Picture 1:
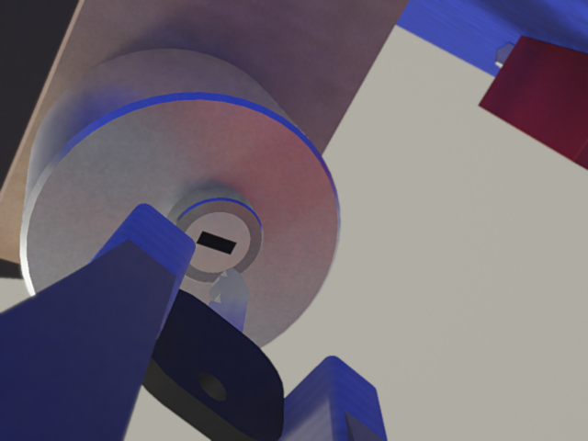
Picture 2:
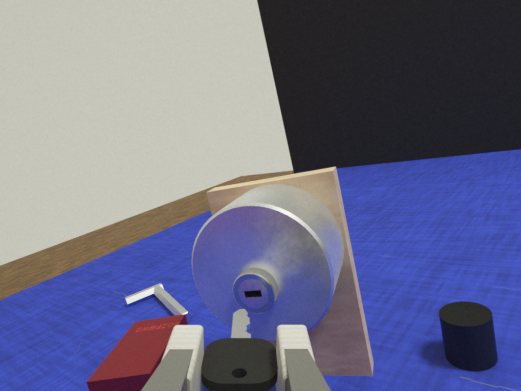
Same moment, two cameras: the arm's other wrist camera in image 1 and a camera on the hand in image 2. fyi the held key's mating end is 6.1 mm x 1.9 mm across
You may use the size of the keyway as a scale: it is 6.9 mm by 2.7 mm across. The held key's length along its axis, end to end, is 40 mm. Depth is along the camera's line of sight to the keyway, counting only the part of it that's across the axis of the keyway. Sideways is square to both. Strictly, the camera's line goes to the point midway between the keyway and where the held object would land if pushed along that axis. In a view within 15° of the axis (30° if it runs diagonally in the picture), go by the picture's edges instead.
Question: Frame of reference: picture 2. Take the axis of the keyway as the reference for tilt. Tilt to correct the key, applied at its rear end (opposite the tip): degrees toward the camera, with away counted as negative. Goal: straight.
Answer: -13°
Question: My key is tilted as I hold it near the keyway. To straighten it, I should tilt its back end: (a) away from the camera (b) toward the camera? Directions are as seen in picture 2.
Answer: a
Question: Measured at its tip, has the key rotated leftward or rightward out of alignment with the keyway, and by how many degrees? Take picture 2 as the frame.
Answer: Leftward, 15°
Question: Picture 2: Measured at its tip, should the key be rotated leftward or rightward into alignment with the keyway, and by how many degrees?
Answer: Rightward, 15°
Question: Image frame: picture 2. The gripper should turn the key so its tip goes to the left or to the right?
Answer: So the tip goes to the right.
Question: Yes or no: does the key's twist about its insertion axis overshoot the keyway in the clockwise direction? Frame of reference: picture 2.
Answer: Yes
